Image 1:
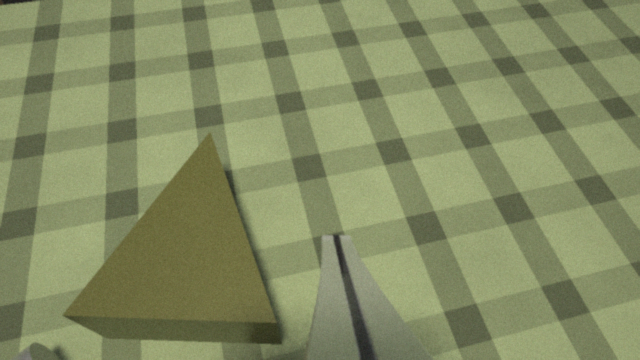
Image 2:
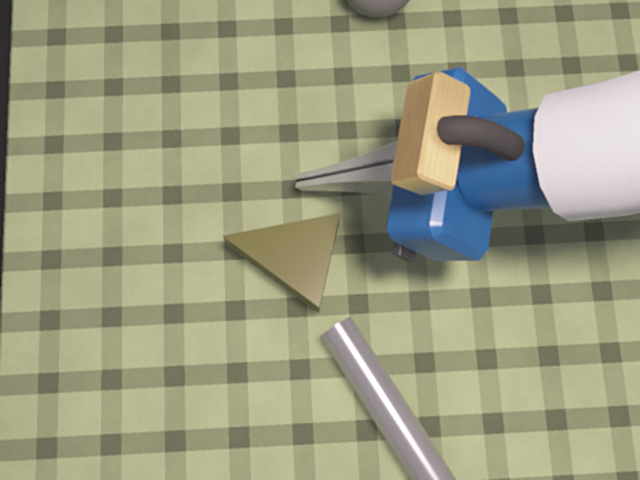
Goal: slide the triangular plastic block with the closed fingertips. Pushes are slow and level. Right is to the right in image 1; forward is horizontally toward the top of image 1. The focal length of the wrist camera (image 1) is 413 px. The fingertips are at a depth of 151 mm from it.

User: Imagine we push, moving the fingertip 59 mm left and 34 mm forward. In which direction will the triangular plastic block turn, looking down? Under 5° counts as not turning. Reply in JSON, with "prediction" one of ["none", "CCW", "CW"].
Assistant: {"prediction": "CCW"}

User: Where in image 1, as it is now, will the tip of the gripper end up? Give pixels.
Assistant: [189, 164]

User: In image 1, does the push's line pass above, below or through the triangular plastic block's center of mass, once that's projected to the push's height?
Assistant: Above it

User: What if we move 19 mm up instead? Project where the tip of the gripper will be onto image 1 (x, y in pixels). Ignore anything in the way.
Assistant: [339, 220]
